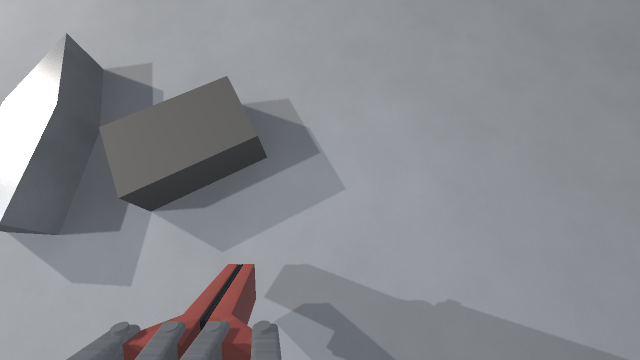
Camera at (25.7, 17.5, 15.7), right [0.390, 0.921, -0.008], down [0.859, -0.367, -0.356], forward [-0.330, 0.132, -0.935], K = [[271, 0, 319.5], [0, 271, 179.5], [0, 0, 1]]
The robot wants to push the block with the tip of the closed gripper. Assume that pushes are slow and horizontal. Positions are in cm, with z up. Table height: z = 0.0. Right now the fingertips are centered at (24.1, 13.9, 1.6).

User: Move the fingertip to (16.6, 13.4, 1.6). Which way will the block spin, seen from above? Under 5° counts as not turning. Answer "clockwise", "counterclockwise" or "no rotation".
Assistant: no rotation

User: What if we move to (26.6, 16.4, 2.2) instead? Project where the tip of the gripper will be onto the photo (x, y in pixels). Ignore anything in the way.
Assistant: (307, 313)

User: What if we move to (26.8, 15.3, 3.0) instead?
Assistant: (284, 331)
